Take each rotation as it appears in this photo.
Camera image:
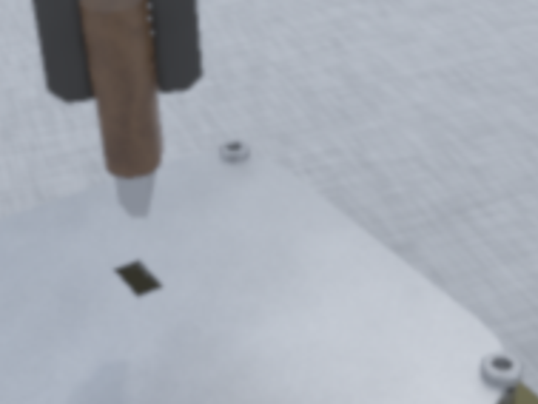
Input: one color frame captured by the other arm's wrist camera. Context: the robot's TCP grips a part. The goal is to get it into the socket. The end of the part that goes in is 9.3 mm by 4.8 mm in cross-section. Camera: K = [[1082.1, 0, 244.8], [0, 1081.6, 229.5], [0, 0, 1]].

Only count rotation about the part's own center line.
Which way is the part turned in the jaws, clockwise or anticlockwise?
clockwise
